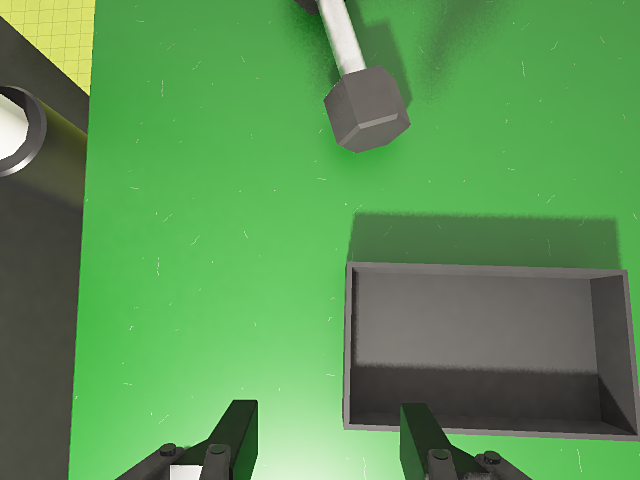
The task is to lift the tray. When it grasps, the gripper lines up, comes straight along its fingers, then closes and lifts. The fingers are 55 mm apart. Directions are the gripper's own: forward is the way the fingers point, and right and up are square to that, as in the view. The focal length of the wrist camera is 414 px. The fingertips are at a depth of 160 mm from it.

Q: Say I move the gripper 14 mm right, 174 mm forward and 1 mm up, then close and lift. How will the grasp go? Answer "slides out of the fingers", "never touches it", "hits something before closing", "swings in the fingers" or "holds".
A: holds

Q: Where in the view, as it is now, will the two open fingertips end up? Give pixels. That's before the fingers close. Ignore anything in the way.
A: [313, 310] and [382, 311]

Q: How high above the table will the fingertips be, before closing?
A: 25 mm

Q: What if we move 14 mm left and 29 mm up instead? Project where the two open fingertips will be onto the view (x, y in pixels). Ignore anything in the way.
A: [221, 353] and [365, 356]

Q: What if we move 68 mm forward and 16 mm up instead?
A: [278, 333] and [379, 334]

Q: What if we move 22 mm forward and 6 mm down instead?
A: [266, 413] and [391, 416]

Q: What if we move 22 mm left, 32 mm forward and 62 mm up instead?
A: [222, 258] and [343, 260]

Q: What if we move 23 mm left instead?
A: [198, 426] and [339, 429]

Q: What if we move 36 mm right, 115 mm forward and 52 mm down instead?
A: [341, 411] and [423, 413]
